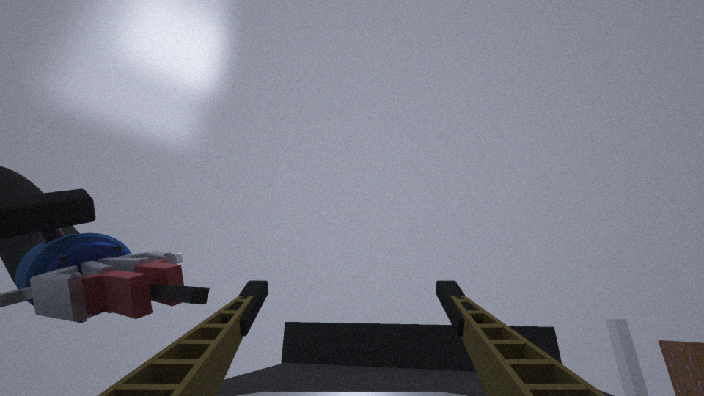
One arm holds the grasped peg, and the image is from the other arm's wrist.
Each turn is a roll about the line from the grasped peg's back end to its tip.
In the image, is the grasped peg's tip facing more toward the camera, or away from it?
Toward
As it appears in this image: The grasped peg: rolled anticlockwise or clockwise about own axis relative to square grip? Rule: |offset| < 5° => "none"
Clockwise
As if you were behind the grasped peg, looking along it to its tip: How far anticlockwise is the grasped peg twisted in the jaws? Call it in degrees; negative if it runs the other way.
24
